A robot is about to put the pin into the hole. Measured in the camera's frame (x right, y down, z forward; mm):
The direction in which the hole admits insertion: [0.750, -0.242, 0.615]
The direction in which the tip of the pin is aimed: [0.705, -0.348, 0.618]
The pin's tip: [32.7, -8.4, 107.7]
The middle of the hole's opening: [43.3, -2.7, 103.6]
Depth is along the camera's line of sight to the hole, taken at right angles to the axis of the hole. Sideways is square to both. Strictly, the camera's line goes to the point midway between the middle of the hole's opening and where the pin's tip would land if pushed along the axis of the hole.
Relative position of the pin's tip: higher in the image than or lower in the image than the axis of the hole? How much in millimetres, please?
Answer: higher, 9.5 mm

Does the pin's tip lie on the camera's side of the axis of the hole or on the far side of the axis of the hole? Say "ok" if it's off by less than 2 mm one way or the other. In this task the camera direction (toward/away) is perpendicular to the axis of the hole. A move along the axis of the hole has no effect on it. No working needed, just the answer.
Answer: far side

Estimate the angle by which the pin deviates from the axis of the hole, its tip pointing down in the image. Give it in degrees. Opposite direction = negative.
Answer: -7
